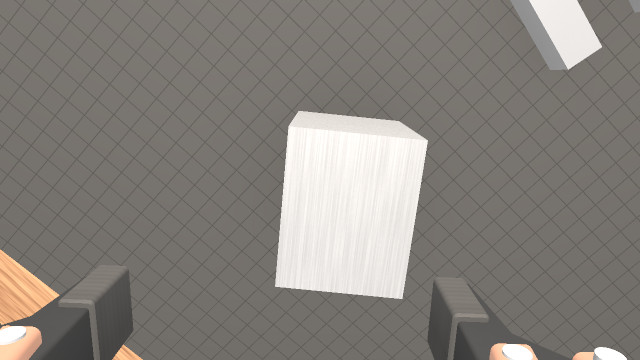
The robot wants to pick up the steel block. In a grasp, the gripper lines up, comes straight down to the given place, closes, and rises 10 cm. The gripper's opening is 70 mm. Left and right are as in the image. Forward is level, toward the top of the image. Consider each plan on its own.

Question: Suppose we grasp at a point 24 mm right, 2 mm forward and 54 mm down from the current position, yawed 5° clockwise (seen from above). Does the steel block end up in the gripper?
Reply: Yes

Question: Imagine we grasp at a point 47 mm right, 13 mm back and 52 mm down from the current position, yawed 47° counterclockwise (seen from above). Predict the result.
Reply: A finger catches its edge, and pushes it aside.

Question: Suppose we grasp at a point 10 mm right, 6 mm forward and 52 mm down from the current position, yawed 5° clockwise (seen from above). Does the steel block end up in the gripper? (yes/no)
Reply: yes

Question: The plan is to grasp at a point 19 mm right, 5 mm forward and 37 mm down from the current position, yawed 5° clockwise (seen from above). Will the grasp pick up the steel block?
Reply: Yes

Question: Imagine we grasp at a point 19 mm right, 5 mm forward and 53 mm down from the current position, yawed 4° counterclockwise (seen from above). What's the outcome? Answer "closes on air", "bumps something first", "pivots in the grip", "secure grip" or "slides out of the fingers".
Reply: secure grip

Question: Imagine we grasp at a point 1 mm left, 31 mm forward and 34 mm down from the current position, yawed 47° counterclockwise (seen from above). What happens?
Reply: It slips out as the fingers close.

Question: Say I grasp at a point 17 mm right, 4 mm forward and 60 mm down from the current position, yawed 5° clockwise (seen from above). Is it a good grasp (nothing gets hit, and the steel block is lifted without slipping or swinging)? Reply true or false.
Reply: true

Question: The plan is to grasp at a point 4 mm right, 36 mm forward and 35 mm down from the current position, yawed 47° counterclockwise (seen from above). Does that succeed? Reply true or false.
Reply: false

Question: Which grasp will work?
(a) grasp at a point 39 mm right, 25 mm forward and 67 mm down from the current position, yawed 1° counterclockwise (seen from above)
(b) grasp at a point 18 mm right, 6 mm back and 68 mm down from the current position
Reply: (b)
